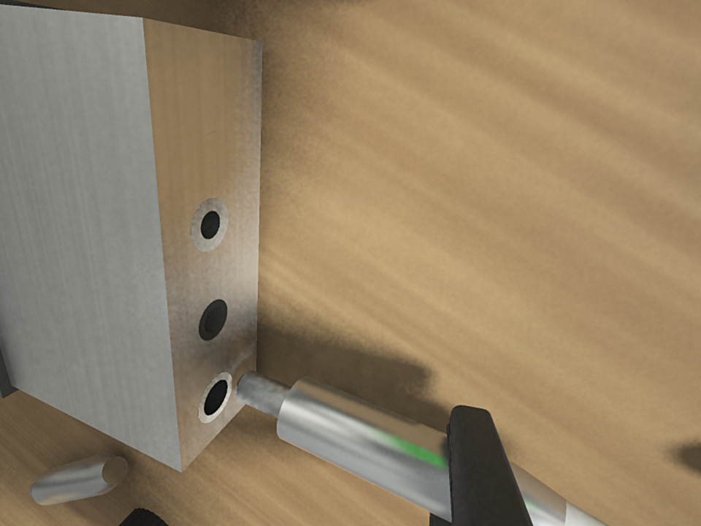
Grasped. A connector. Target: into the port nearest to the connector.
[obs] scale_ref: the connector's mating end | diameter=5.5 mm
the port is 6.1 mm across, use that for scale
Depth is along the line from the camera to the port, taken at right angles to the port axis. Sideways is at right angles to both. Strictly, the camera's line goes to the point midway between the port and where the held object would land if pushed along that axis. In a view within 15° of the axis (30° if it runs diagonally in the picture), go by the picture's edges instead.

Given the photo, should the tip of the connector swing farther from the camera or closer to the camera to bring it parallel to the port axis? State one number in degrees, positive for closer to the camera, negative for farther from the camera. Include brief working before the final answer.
If it were straight, the connector would be seen about 64° from end-on
It's seen about 60° from end-on
Its rear end leans 64 - 60 = 4° closer to the camera, so its tip points farther from the camera
=> +4
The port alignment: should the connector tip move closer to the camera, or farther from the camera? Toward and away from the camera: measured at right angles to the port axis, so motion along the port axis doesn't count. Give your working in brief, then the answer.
Tip at (242, 383), port at (216, 397)
Gap along the axis ≈ 1.9 mm
Pushed straight in, it lands at (233, 379)
Its miss has a component of 8.3 px farther from the camera
Scale that way ≈ 2.73 px/mm
Offset = 8.3 / 2.73 = 3.0 mm
=> Closer
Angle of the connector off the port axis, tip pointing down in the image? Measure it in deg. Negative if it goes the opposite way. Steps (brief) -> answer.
Tip at (242, 383)
30 mm back along its center line: (402, 455)
If it were straight, that would be at (406, 450)
The difference has a component of 6.7 px down in the image
At about 7.1 px/mm, that's 6.7 / 7.1 = 0.9 mm
Its rear end leans asin(0.9 / 30) = 2° that way, so its tip points up in the image
=> -2
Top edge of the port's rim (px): (224, 379)
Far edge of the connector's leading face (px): (247, 386)
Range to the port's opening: 7.6 cm
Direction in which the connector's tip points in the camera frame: [-0.89, -0.24, 0.38]
